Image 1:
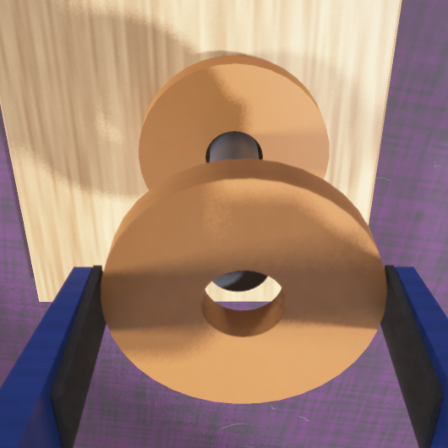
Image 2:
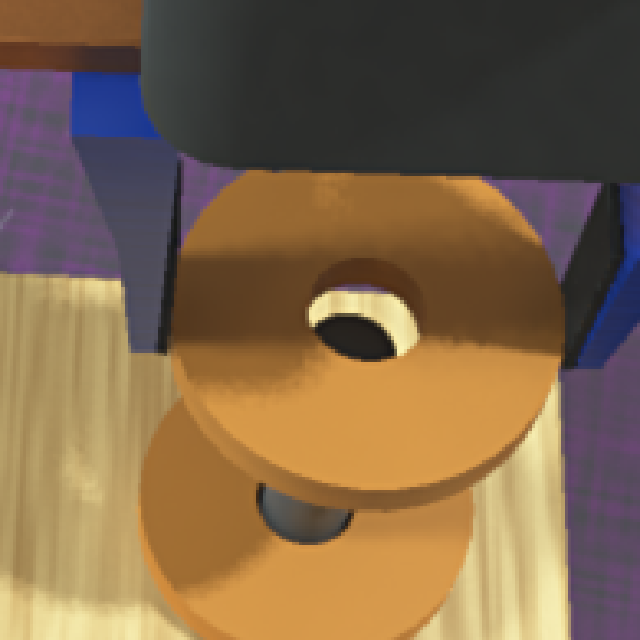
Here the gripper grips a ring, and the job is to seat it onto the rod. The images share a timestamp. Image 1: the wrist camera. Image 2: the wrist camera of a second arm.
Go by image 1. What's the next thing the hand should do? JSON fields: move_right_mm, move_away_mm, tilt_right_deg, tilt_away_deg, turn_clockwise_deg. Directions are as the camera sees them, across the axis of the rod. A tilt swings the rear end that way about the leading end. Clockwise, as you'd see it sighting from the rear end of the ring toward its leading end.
{"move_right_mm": -0.7, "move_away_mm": 0.4, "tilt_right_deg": 1, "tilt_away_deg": 0, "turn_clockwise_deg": 0}
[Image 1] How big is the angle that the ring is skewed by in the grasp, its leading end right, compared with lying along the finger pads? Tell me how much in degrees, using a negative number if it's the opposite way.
0
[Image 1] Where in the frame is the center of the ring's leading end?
[242, 279]
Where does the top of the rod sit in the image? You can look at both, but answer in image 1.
[238, 265]
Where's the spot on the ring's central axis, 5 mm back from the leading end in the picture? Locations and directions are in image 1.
[243, 296]
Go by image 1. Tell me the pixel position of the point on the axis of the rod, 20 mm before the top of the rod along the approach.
[241, 337]
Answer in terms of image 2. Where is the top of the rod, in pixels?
[349, 355]
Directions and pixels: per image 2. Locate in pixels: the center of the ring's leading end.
[359, 336]
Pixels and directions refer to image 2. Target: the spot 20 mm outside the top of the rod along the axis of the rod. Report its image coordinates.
[371, 283]
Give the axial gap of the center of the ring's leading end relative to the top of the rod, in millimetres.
5
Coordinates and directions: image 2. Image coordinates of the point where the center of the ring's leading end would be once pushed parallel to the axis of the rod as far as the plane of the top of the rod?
[354, 352]
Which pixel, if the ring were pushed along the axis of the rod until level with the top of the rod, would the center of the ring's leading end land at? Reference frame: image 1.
[242, 263]
